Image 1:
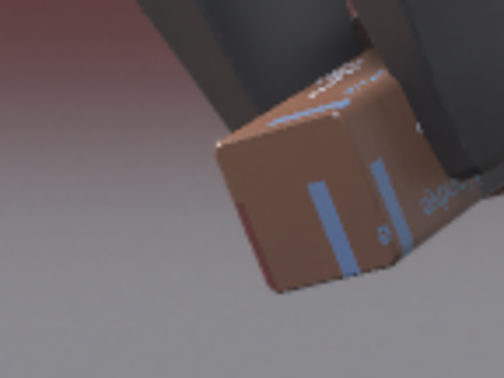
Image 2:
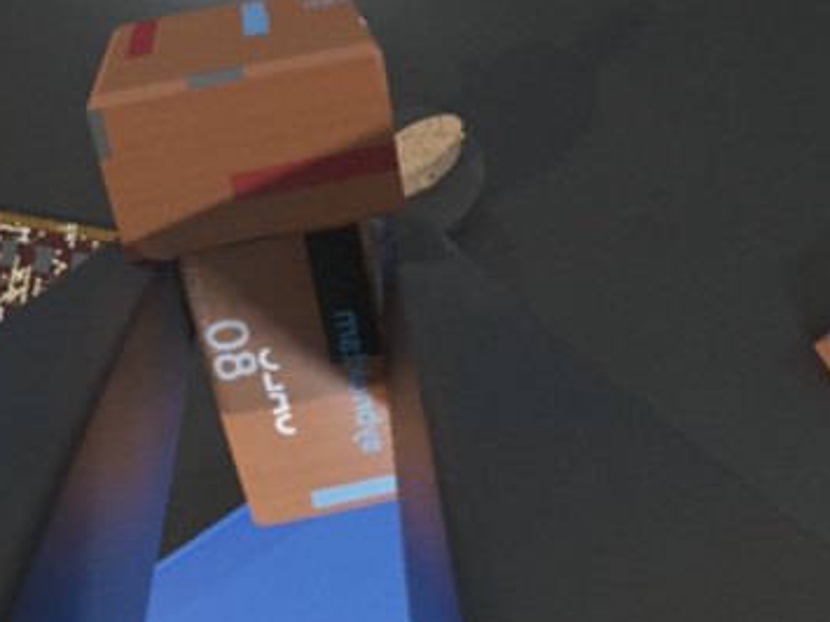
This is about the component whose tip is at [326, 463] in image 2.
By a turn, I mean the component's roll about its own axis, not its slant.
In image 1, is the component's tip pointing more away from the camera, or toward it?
toward
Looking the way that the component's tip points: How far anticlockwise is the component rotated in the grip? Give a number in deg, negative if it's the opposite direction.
+6
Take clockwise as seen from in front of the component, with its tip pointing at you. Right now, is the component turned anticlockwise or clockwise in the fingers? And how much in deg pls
clockwise, 6°
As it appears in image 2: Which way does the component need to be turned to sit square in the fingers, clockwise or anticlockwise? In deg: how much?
clockwise, 6°
